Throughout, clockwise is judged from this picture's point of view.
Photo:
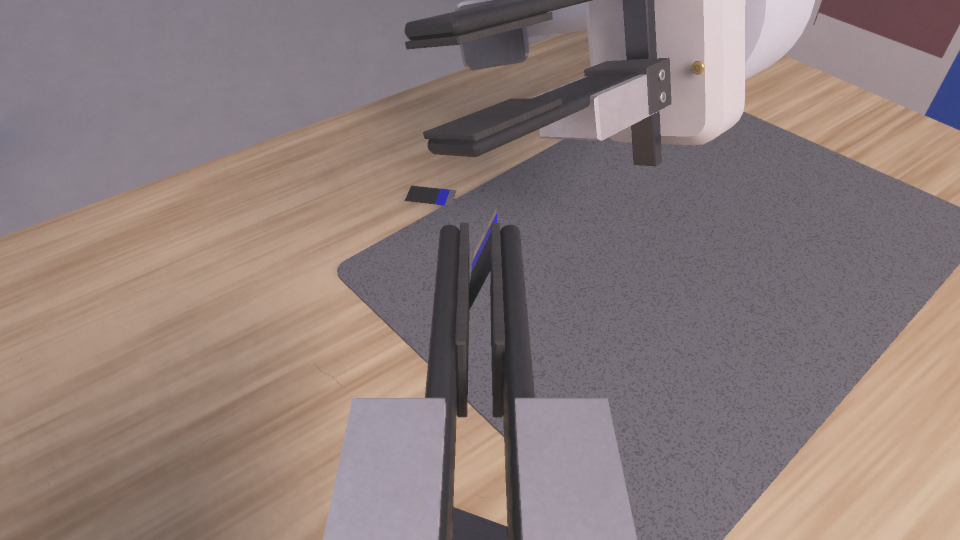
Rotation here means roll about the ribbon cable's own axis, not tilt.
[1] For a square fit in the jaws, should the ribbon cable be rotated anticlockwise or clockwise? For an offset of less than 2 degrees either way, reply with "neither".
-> Anticlockwise
